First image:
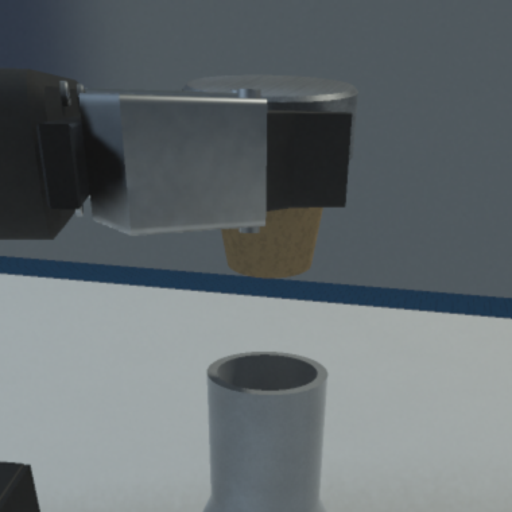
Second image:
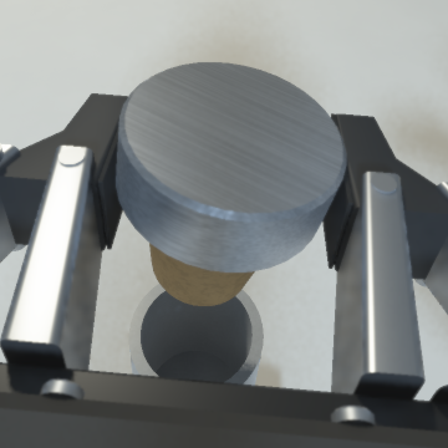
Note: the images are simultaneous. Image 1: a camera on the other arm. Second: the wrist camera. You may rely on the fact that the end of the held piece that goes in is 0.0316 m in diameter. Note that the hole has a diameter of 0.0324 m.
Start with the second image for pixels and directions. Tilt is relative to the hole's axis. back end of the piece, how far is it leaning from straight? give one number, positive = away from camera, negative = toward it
-2°
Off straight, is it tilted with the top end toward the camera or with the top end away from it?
Top toward
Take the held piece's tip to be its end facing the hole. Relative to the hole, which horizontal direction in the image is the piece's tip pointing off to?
Left
